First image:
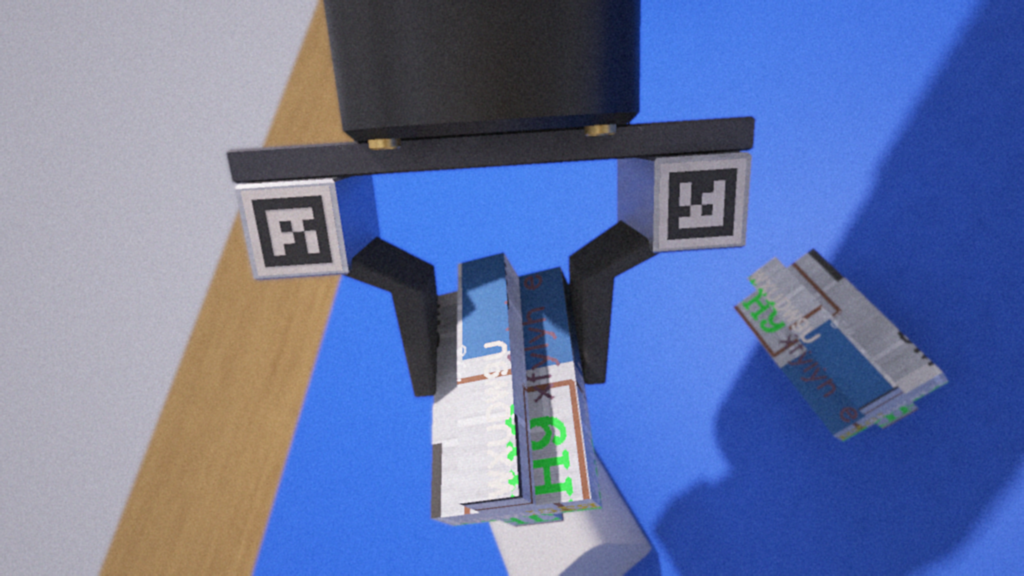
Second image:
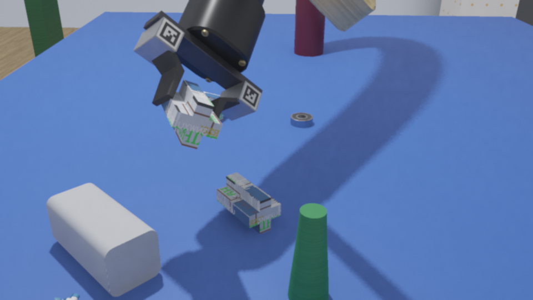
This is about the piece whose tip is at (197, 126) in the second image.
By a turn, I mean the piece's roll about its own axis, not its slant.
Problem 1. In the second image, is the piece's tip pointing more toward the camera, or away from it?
Toward
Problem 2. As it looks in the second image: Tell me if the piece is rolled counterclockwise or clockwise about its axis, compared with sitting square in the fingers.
Counterclockwise
